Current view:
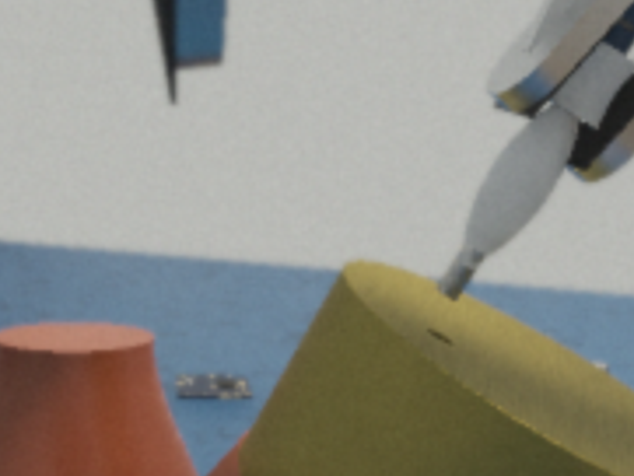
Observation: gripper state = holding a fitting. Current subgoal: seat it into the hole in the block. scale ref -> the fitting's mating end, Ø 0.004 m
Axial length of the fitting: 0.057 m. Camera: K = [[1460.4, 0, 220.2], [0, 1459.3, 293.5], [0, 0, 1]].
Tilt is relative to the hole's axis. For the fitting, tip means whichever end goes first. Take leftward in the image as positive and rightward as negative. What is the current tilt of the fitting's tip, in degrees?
3°
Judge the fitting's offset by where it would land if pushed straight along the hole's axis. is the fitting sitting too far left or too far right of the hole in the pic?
too far left
